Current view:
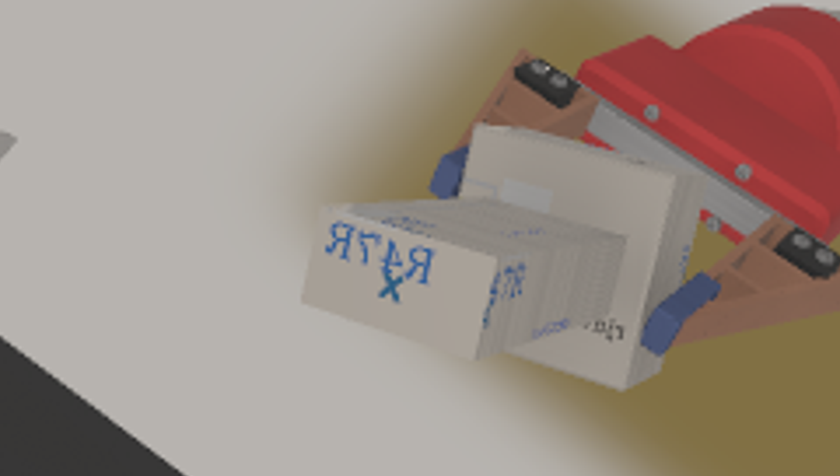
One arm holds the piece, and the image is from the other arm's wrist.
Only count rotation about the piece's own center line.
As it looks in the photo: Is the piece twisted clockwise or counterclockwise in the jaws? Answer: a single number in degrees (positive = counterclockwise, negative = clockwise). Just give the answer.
19
